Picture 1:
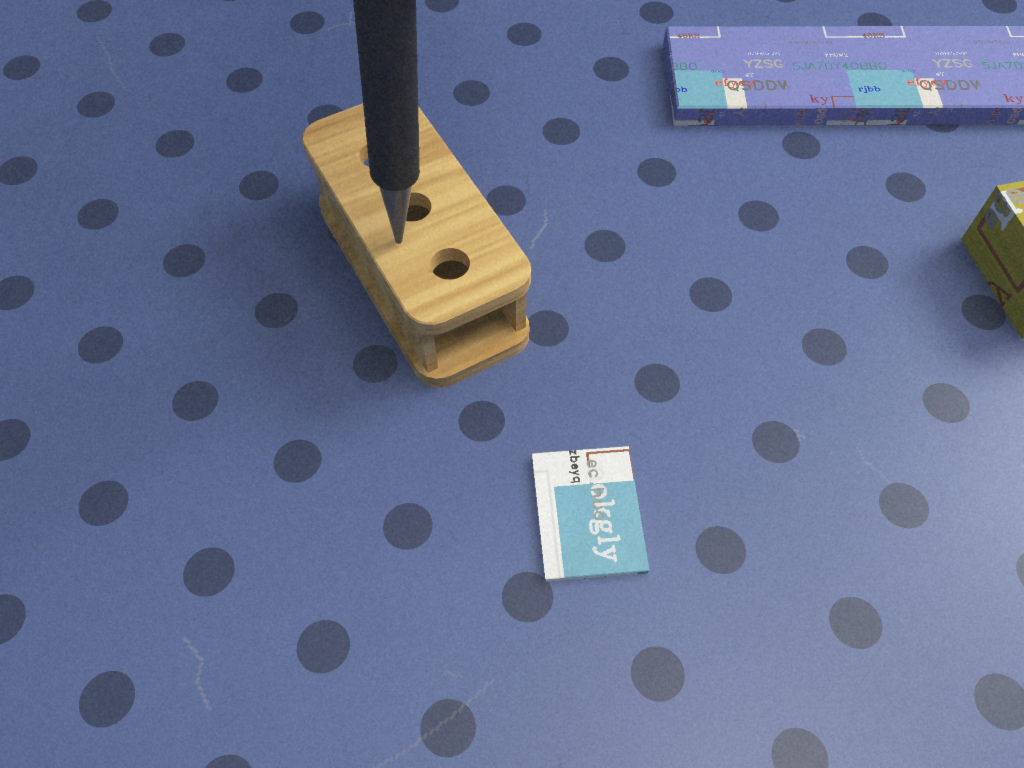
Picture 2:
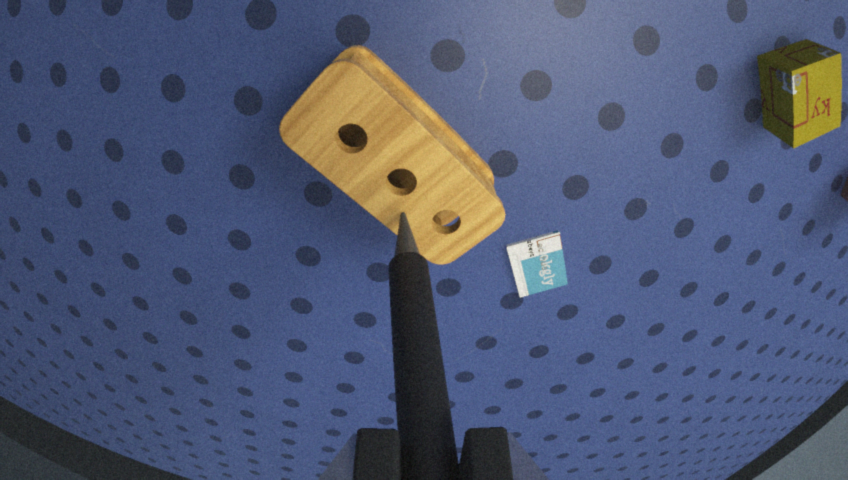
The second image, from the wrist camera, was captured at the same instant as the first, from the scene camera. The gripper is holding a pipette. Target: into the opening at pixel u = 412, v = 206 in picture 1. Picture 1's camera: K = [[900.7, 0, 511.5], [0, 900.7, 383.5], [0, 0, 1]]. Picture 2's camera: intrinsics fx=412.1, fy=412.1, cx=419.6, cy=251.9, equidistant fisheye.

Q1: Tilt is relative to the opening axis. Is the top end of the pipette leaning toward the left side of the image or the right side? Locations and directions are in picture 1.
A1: Right side

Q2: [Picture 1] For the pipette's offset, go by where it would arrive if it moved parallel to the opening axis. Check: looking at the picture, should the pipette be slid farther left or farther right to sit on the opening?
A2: Farther right

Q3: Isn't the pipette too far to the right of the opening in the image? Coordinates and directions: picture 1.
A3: No

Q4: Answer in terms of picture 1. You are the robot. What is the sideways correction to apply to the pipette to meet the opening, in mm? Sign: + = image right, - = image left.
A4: +4.6 mm

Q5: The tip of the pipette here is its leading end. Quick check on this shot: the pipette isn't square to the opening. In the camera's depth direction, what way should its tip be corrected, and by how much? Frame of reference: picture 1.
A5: Toward the camera, 4°

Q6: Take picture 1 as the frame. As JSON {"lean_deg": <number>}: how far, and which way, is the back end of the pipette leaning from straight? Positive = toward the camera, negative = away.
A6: {"lean_deg": 4}

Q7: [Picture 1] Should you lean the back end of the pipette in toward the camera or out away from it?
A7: away

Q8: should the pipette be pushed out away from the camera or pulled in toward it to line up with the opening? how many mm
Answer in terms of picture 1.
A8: pushed out away from the camera, 10.5 mm

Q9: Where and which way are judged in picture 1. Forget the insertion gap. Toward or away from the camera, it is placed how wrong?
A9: Too much toward the camera

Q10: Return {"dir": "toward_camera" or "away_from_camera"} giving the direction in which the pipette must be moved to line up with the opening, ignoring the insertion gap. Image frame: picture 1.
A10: {"dir": "away_from_camera"}
